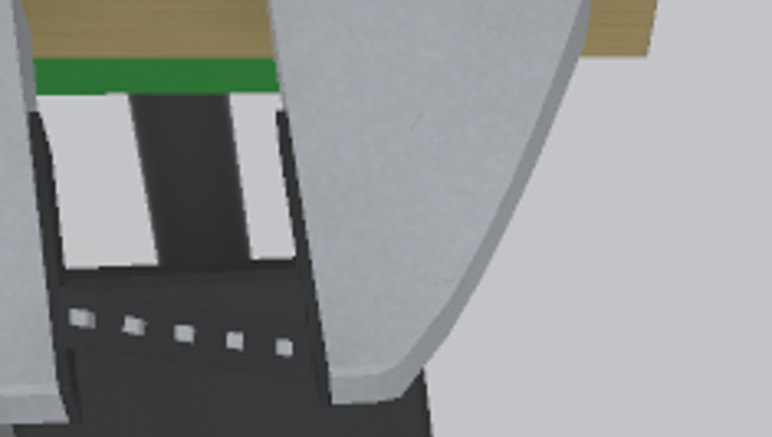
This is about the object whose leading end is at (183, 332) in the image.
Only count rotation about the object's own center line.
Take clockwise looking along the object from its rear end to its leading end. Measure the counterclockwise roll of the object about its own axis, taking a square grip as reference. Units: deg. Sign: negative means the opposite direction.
12

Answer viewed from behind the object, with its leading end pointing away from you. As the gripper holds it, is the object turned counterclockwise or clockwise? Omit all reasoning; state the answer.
counterclockwise

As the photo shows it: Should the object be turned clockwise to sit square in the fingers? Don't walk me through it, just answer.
no
